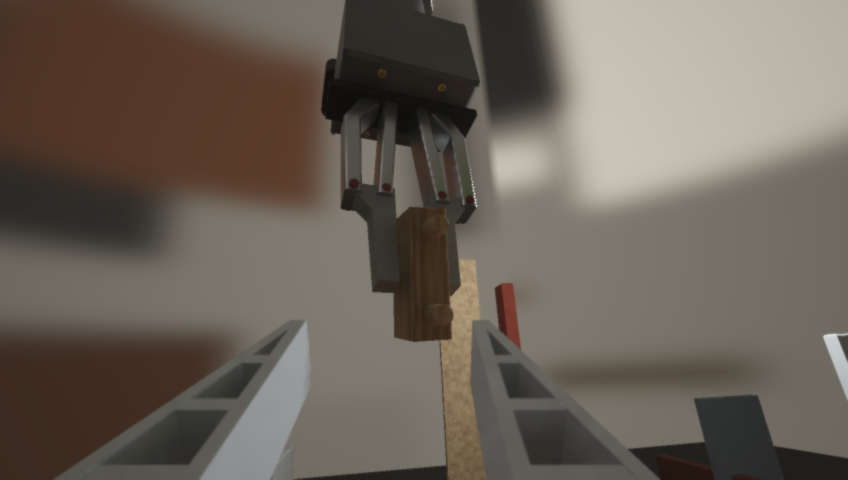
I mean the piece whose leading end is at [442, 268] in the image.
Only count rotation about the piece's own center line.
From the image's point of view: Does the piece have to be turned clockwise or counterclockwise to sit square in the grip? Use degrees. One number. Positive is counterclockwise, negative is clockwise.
-4

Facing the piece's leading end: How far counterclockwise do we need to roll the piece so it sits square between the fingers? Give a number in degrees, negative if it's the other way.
-4
